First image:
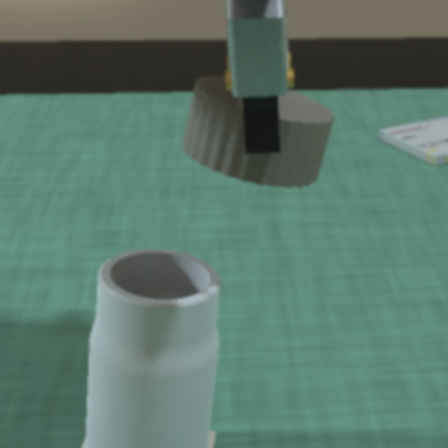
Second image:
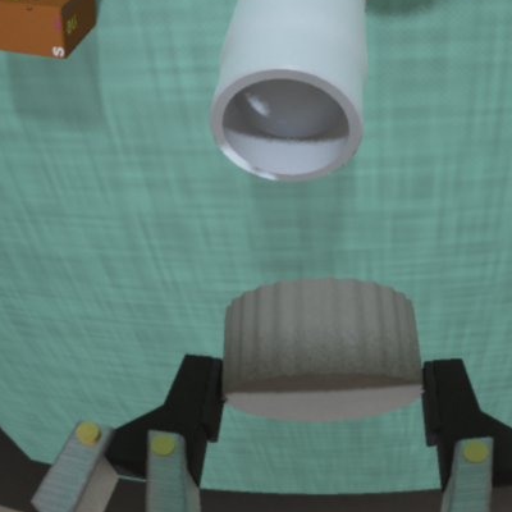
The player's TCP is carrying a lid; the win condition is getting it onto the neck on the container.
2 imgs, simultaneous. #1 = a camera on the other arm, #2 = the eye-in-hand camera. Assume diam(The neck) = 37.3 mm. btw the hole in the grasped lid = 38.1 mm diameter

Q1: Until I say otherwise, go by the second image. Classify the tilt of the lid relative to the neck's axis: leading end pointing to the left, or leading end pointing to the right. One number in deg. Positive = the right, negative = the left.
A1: -4
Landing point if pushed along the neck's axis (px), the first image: [237, 269]
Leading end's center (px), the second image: [319, 318]
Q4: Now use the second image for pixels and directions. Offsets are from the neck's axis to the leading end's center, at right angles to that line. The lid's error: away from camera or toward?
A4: Away from the camera.
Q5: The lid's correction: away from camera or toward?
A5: Toward the camera.
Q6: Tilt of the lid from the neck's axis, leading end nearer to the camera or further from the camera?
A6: Nearer
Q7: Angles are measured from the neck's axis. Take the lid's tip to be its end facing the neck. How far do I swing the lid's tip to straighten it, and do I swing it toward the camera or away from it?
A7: 7°, away from the camera
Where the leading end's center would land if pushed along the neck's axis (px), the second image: [324, 196]
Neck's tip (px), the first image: [160, 275]
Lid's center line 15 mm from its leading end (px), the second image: [322, 380]
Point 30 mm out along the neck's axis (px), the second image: [273, 228]
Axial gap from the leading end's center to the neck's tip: 37.0 mm
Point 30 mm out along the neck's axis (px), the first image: [167, 185]
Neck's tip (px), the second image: [285, 130]
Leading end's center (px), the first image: [250, 160]
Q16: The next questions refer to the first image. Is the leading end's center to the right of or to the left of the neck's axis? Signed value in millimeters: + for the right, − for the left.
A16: 23.7
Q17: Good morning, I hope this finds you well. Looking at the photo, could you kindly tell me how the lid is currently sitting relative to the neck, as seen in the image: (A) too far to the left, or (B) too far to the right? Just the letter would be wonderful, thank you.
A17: B
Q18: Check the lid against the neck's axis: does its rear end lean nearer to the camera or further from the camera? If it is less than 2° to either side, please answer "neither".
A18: Further
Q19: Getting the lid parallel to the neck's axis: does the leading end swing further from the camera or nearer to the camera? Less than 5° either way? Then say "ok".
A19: ok
